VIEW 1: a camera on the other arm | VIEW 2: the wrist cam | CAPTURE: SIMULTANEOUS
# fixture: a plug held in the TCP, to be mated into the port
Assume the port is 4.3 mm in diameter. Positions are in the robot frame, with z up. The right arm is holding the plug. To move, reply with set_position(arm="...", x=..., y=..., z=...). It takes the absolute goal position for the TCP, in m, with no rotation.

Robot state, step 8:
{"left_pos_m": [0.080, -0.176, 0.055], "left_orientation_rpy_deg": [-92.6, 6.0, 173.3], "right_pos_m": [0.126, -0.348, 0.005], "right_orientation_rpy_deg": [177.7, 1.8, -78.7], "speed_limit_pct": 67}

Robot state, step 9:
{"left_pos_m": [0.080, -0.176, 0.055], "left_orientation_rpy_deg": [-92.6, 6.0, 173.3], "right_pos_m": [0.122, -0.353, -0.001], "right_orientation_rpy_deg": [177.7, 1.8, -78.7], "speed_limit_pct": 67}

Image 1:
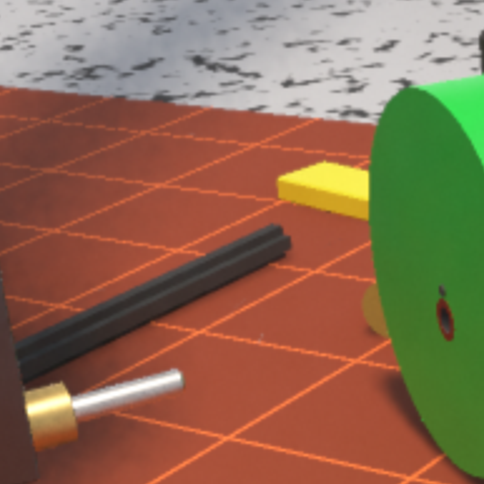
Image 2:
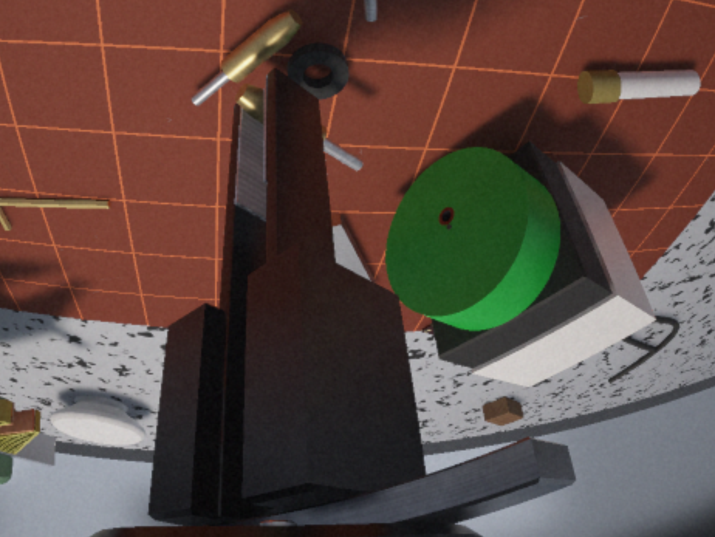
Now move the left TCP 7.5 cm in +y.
set_position(arm="left", x=0.080, y=-0.101, z=0.055)

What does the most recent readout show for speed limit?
67%

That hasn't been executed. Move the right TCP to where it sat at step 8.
set_position(arm="right", x=0.126, y=-0.348, z=0.005)
